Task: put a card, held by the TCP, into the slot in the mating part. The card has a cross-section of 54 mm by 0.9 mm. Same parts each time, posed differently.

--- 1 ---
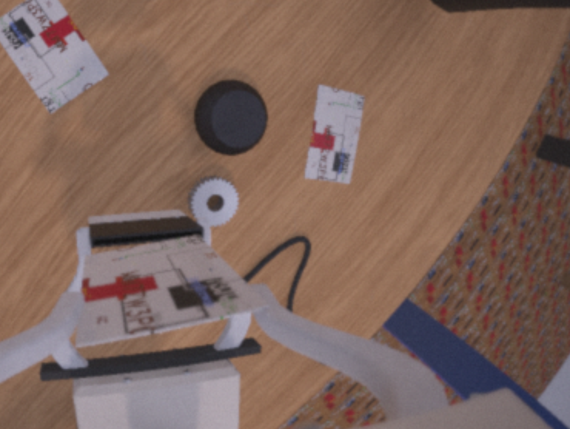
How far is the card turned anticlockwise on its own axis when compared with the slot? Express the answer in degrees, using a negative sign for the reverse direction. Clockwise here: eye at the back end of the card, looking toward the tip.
6.1
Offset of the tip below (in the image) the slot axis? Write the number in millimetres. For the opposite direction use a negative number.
-0.3
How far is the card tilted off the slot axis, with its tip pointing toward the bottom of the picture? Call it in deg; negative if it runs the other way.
-0.7
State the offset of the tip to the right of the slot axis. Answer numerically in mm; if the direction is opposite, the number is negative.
-5.6
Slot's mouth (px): (148,237)

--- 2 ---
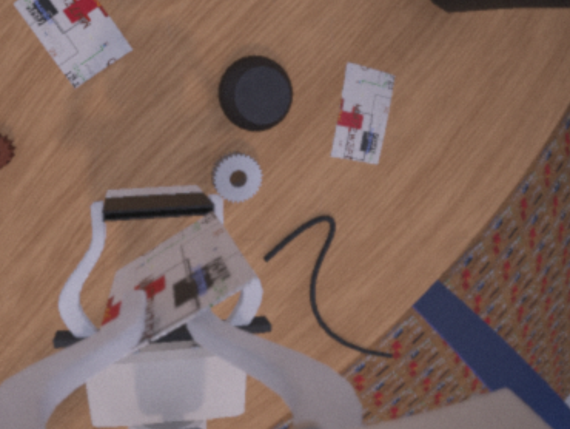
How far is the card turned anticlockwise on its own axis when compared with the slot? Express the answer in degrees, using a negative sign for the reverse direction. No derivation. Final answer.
30.4
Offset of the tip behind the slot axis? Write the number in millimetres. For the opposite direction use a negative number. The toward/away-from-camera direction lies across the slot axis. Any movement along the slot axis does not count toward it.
7.8
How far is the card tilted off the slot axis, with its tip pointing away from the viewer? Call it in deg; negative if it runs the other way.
3.1
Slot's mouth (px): (159,213)

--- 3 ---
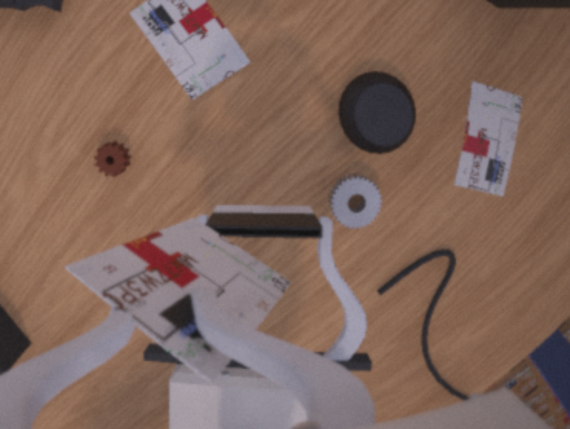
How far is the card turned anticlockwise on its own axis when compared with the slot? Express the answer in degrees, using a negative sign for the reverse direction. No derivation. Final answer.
-28.0
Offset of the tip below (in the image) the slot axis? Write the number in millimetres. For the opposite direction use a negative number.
4.4
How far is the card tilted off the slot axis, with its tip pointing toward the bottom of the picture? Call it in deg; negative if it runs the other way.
0.5
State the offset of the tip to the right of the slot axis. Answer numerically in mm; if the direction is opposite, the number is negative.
-9.9
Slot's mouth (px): (263,232)

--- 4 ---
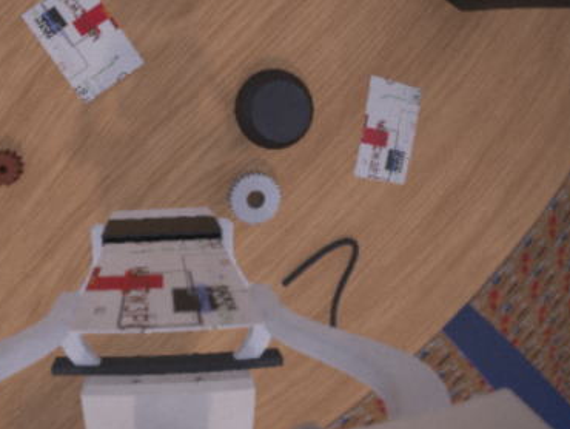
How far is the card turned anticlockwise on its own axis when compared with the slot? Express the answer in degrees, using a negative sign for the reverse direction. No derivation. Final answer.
0.0
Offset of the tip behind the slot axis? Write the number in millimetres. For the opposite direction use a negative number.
0.0
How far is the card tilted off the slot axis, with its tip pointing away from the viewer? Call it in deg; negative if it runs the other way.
0.0
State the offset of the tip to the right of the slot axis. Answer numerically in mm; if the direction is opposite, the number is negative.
0.0
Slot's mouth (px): (162,238)

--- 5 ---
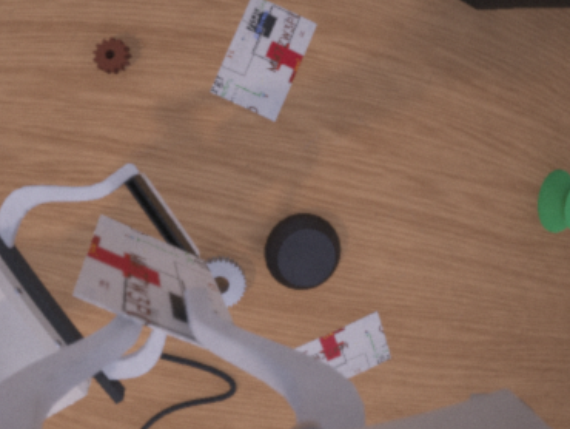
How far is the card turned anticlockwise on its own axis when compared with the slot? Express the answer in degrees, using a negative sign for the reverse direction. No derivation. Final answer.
28.9
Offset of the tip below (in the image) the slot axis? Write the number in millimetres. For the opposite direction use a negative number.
3.3
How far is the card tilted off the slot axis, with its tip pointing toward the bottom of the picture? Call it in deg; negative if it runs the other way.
-6.6
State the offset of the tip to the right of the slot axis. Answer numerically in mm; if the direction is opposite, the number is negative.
-4.3
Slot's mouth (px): (164,229)

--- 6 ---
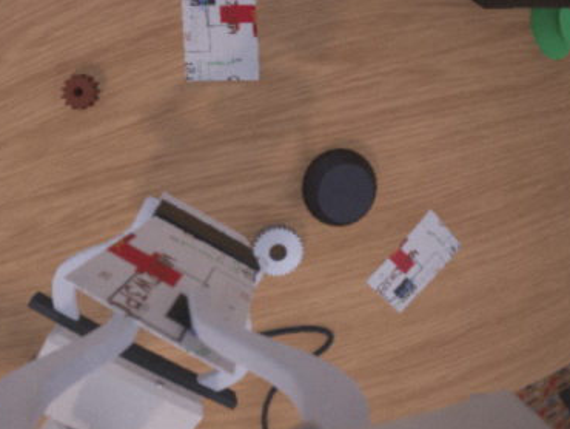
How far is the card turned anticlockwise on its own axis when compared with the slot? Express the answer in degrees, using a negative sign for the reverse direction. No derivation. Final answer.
3.6
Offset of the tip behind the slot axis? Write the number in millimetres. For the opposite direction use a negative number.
-2.8
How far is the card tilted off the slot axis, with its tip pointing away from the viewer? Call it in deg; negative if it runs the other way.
2.6
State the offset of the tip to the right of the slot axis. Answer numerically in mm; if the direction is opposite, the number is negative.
-0.7
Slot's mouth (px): (207,245)

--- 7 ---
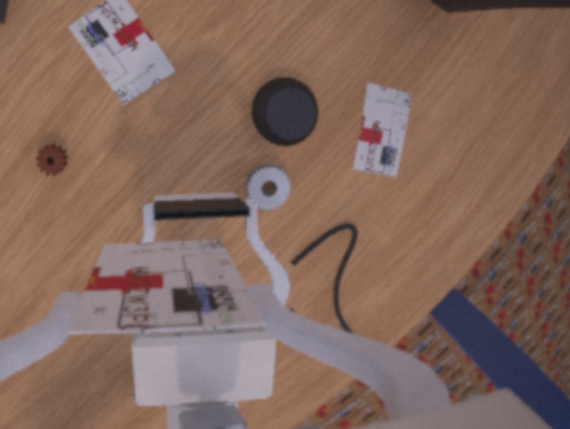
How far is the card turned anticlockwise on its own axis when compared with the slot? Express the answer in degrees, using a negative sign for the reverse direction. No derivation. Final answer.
0.0
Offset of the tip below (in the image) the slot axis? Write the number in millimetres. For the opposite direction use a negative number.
1.5
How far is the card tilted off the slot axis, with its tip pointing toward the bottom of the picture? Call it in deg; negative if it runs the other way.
0.0
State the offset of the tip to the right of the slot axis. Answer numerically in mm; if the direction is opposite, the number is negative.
-25.1
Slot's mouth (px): (202,213)

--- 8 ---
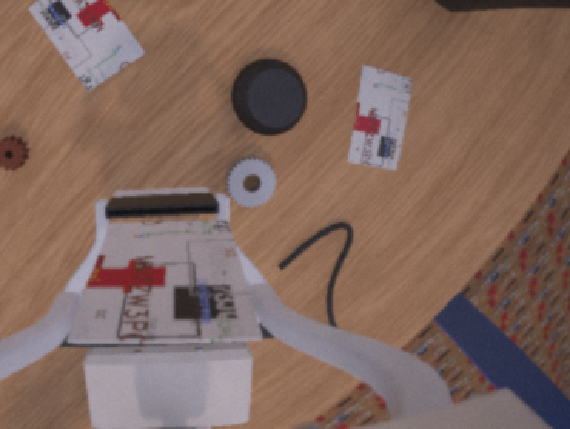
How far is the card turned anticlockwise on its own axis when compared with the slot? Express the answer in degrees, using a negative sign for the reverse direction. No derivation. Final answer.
0.0
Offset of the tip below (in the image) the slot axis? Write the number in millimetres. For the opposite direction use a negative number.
0.6
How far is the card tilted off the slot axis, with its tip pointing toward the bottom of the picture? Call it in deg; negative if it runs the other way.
-9.2
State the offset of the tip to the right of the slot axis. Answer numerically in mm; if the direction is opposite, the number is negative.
2.7
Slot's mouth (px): (162,211)
